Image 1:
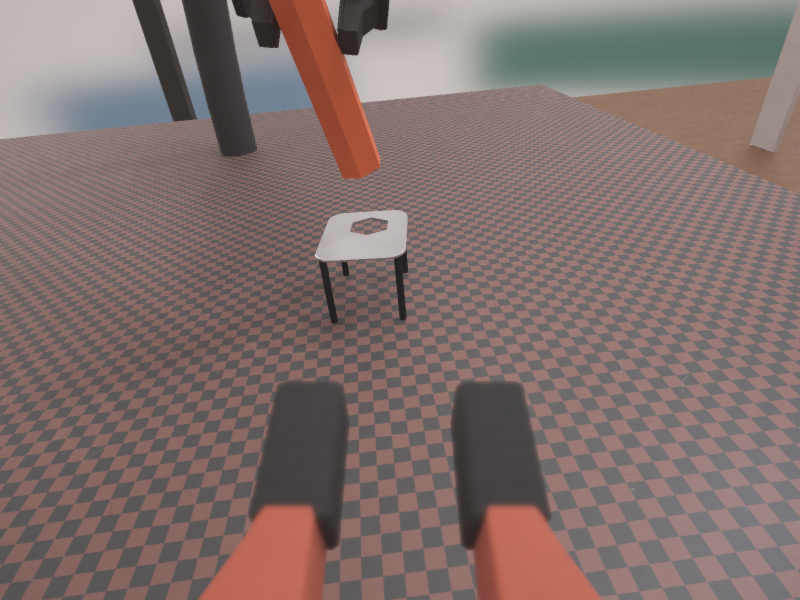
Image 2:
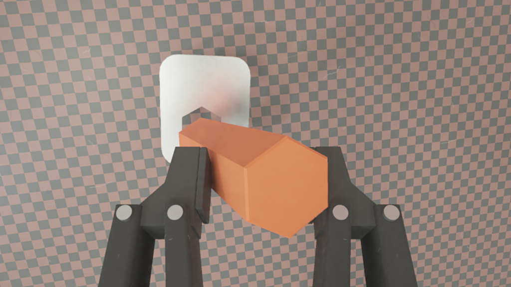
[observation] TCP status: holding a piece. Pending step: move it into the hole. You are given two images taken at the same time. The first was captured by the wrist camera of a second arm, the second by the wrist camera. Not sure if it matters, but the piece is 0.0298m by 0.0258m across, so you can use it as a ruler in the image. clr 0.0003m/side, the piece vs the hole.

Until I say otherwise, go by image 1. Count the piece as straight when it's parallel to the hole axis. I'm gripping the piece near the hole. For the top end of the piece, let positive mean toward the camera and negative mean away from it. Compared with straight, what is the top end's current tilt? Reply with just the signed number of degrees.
6

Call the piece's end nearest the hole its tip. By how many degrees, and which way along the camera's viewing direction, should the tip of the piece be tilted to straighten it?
6° toward the camera

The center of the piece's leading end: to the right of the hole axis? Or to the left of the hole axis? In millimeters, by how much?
0.0 mm

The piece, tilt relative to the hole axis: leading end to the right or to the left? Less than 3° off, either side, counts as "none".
Right

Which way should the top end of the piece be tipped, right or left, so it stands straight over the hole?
It should be tipped right.

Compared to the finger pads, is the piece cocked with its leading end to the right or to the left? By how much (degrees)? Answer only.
22° right

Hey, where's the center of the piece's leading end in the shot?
(362, 168)

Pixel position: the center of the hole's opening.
(369, 225)

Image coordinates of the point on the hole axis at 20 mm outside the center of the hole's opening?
(365, 199)

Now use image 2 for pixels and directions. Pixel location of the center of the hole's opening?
(201, 128)

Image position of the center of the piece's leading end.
(202, 143)

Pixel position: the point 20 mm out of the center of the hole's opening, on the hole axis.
(201, 135)

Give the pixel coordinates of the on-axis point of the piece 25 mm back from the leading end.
(212, 149)

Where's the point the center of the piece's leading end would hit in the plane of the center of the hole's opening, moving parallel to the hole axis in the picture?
(201, 128)

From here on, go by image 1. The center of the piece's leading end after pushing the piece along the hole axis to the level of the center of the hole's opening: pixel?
(369, 225)
